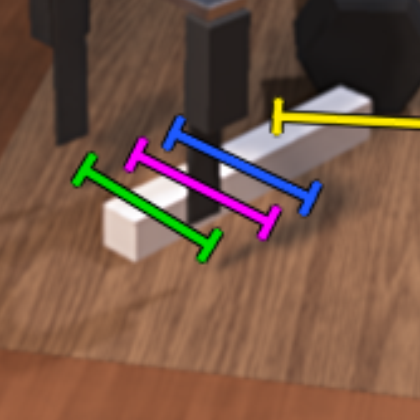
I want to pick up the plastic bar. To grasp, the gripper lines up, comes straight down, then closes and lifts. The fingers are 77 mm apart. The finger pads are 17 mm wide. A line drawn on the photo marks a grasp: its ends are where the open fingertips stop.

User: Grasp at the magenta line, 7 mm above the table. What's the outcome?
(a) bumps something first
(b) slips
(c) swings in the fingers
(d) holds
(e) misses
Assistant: d
